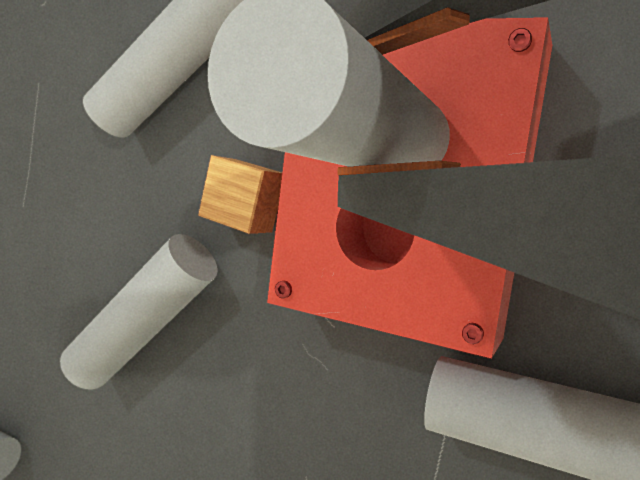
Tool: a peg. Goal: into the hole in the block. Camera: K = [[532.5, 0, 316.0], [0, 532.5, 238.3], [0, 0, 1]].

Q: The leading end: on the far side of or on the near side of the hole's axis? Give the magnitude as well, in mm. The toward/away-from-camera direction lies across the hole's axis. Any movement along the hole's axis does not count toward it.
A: 7 mm to the near side
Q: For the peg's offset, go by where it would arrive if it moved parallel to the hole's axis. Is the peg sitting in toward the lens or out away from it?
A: in
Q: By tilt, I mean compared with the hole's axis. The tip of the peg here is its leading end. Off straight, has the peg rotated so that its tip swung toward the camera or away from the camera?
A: Away from the camera
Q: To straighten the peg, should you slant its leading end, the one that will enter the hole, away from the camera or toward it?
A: toward
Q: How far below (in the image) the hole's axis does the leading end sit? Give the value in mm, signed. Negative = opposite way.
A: -26
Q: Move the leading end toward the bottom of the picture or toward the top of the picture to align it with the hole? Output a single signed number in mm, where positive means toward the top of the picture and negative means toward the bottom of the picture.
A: -26
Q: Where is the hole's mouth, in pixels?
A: [374, 228]
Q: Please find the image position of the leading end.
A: [408, 137]
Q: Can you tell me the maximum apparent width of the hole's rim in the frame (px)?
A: 83
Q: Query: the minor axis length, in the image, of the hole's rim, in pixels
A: 78
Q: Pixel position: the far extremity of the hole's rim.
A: [336, 221]
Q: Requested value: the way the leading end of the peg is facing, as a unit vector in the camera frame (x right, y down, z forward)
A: [0.40, -0.04, 0.91]
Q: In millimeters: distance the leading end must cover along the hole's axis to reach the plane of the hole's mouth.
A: 4 mm
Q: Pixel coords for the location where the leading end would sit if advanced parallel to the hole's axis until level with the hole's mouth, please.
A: [412, 139]
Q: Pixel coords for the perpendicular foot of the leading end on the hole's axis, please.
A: [369, 228]
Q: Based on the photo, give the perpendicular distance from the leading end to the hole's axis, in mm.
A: 27
